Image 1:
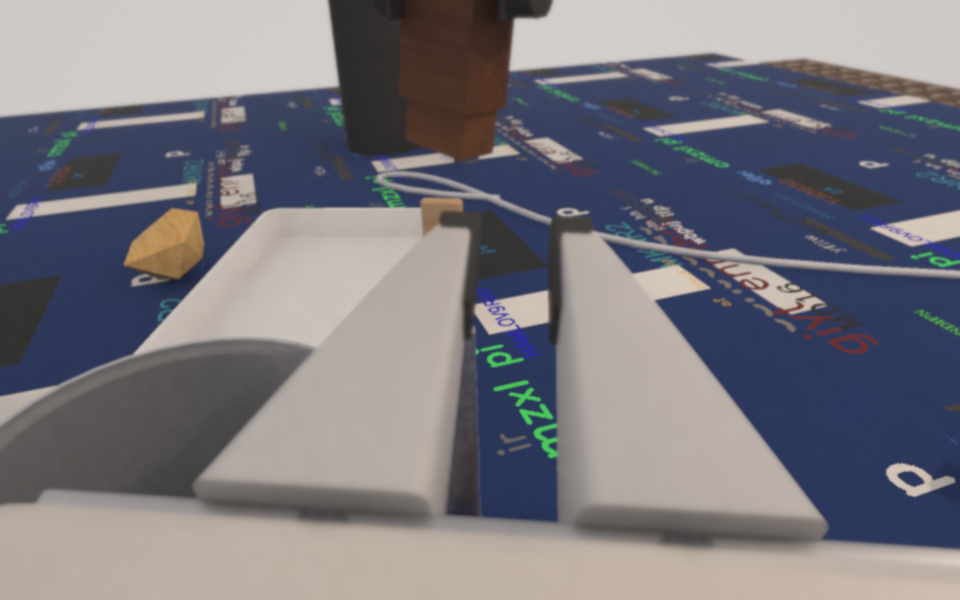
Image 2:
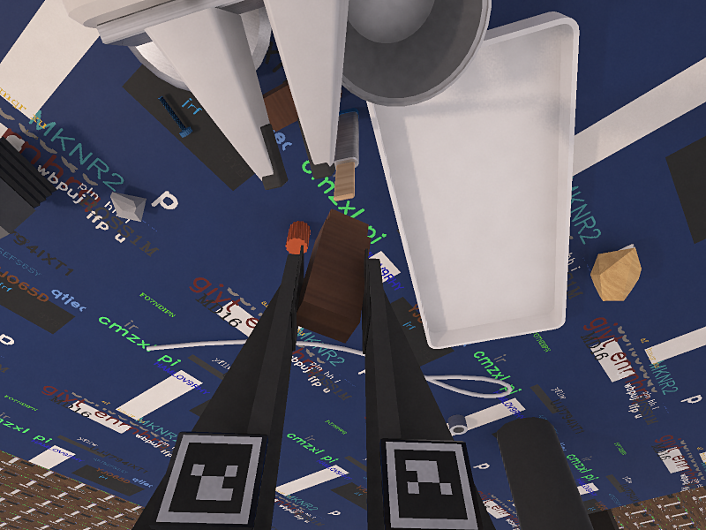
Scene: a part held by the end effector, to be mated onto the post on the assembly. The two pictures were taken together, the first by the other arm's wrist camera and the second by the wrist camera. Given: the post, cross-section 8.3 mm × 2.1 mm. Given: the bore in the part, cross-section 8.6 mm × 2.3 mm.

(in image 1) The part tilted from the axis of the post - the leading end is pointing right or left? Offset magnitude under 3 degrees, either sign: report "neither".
Left
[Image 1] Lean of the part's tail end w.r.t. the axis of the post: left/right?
Right
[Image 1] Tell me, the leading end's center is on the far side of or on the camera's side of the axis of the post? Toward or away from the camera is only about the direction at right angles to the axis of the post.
Far side
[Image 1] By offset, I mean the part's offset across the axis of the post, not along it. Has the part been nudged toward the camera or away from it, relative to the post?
Away from it
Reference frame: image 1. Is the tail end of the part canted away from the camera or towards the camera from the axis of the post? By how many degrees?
Towards, 1 degree
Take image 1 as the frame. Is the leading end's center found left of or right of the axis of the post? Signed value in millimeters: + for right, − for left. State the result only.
2.0
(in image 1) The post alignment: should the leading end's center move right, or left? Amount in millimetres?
Left, 2.0 mm
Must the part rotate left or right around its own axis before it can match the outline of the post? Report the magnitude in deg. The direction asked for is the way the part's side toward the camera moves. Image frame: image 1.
Right, 37 degrees
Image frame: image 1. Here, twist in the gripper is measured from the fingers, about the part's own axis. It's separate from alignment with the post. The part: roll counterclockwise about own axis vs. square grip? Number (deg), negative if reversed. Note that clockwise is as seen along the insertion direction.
-20
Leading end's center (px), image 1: (448, 147)
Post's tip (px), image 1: (441, 199)
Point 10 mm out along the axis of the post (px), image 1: (438, 148)
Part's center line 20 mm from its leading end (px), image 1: (455, 39)
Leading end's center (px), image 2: (345, 225)
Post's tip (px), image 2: (344, 198)
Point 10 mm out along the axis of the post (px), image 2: (343, 211)
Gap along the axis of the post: 8.2 mm
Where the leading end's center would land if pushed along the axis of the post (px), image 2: (346, 214)
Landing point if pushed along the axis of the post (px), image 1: (450, 186)
